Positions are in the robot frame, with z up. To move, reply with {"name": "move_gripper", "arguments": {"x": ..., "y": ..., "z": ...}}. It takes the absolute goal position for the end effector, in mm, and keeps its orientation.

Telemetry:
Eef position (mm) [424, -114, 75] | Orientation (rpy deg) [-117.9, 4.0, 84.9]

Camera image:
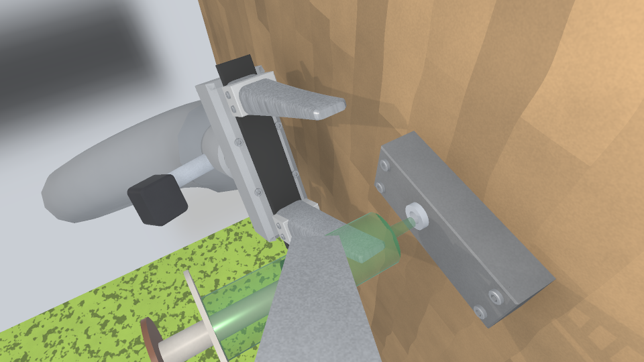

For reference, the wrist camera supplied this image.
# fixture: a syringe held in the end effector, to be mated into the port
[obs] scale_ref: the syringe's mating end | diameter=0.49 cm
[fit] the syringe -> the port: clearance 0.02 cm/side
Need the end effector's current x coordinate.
424 mm
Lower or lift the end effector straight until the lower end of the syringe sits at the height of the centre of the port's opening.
{"name": "move_gripper", "arguments": {"x": 424, "y": -114, "z": 74}}
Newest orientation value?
[-117.9, 4.0, 84.9]
